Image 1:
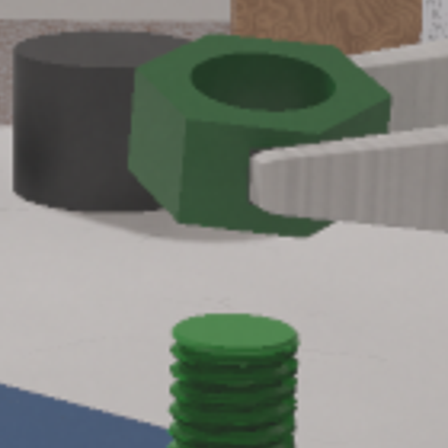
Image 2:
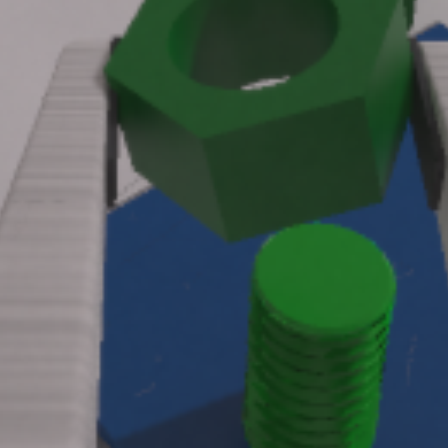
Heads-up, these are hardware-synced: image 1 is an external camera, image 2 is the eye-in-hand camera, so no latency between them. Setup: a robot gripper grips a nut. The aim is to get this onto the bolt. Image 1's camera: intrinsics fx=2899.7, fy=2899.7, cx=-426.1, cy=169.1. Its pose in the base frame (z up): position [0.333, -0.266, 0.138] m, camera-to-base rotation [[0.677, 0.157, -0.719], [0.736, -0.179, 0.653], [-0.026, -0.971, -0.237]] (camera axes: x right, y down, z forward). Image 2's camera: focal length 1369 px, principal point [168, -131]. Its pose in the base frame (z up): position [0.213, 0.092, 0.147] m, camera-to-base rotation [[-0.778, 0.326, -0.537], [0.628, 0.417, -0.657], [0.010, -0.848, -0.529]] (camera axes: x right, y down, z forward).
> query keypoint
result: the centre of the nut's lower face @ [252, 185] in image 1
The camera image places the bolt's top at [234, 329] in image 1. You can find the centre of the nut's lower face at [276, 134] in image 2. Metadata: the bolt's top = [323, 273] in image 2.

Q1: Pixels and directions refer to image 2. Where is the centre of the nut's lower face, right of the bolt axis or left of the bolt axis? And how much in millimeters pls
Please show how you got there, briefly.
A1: Bottom at [276, 134], bolt at [323, 273]
Gap along the axis ≈ 19.9 mm
Pushed straight on, it lands at [266, 271]
Its miss has a component of 56.8 px left
Scale that way ≈ 9.29 px/mm
Offset = 56.8 / 9.29 = 6.1 mm
So: Left, 6.1 mm

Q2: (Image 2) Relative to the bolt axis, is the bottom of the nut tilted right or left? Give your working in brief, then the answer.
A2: Bottom at [276, 134]
10 mm back along its center line: [259, 58]
If it were straight, that would be at [281, 57]
The difference has a component of 22.1 px left
At about 10.35 px/mm, that's 22.1 / 10.35 = 2.1 mm
Its rear end leans asin(2.1 / 10) = 12° that way, so its bottom points right
So: Right
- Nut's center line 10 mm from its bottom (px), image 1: [259, 109]
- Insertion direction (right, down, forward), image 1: [0.03, 0.97, 0.24]
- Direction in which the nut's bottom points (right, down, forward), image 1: [0.01, 0.90, 0.44]
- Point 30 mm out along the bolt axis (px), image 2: [345, 58]
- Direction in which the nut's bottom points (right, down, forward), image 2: [0.21, 0.83, 0.52]
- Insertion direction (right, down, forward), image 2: [-0.01, 0.85, 0.53]
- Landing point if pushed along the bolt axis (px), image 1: [247, 344]
